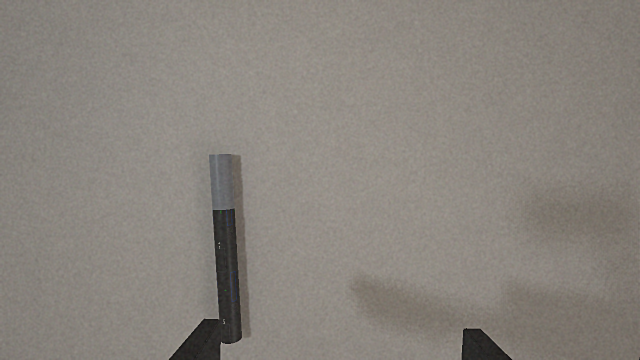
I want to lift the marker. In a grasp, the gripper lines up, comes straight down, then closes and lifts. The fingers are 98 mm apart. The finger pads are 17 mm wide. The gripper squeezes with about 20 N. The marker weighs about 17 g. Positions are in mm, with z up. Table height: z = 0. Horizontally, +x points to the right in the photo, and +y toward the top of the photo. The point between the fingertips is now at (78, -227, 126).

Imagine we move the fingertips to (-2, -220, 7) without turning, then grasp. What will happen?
It's held firmly, and lifts cleanly.

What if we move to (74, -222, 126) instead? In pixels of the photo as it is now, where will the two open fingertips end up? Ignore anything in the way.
(212, 327) and (453, 336)

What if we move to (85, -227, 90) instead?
(255, 301) and (447, 308)

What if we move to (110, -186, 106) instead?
(303, 229) and (519, 236)

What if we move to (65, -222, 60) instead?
(232, 271) and (396, 277)

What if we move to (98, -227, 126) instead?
(270, 339) and (511, 348)

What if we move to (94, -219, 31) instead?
(286, 253) and (430, 258)
